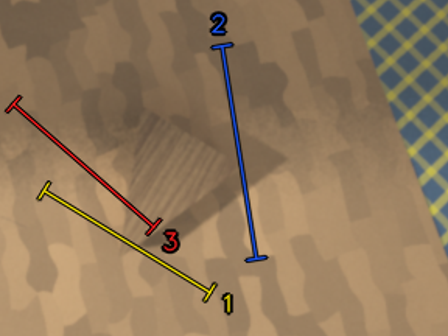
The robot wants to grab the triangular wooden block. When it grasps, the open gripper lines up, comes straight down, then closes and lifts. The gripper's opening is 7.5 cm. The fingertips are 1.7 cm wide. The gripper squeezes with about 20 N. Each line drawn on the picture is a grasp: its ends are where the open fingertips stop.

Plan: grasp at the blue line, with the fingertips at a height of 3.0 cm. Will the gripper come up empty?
Yes
